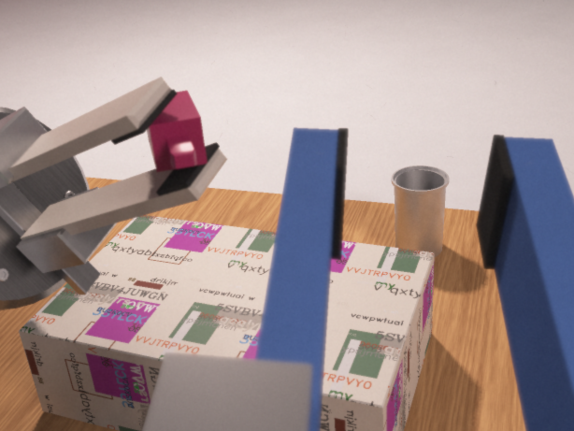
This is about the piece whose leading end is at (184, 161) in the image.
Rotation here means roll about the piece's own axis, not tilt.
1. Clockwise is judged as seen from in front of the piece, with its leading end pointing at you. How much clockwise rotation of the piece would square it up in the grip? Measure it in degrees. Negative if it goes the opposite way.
-30
